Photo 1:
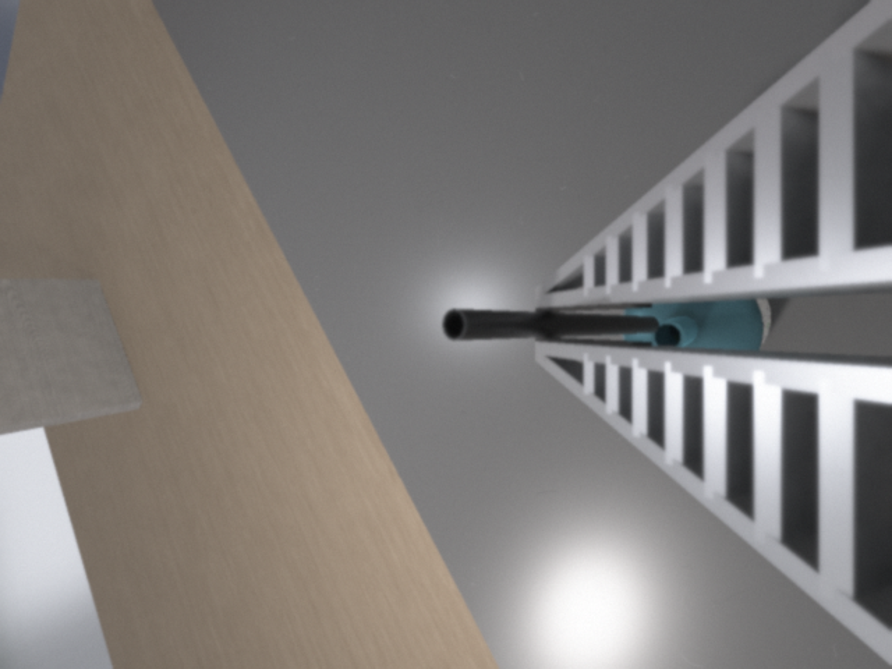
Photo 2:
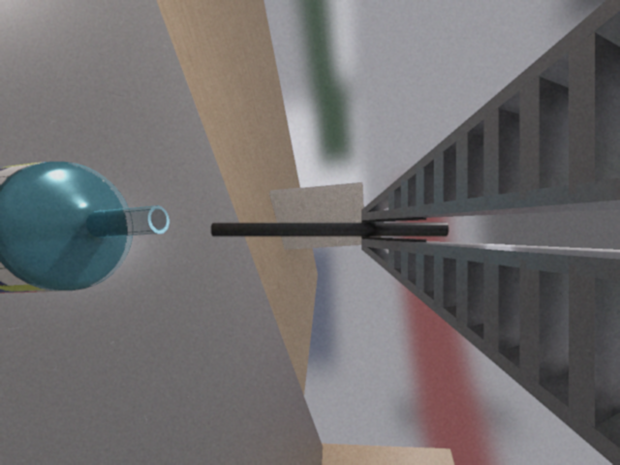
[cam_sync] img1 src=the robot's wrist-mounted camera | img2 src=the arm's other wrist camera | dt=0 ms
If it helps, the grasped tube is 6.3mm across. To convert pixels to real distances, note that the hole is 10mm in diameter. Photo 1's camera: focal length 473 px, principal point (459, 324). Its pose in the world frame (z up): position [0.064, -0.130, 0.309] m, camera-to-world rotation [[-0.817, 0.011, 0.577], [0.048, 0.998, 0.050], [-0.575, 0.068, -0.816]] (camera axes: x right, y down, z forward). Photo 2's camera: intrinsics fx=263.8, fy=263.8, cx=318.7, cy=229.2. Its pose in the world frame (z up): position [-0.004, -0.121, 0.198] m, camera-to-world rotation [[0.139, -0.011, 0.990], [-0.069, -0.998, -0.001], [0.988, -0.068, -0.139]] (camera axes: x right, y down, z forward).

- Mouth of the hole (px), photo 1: (667, 336)
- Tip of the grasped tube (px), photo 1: (650, 324)
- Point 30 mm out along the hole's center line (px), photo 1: (648, 344)
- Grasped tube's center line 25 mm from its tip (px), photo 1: (620, 324)
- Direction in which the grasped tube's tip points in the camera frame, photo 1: [0.67, 0.00, 0.74]
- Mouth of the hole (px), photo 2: (159, 219)
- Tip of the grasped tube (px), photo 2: (213, 229)
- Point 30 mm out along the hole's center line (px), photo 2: (220, 214)
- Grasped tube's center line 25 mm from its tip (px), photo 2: (269, 229)
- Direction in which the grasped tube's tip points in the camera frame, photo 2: [-1.00, 0.00, 0.02]
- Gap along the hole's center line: 25.9 mm
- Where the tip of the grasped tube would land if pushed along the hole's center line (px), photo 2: (160, 233)
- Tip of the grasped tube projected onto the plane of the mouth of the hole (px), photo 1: (666, 320)

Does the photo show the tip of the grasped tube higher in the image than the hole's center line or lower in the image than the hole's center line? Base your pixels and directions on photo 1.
Higher

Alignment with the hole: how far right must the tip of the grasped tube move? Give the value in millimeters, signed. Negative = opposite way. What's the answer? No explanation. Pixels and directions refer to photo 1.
0.6

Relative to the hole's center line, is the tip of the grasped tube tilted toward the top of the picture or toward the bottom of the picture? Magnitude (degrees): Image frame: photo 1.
Down, 3.6 degrees

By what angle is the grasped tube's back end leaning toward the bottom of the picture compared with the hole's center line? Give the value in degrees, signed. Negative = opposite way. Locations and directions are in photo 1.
-3.6

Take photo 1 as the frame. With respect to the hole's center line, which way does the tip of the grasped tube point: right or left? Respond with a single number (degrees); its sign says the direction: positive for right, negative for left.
7.0
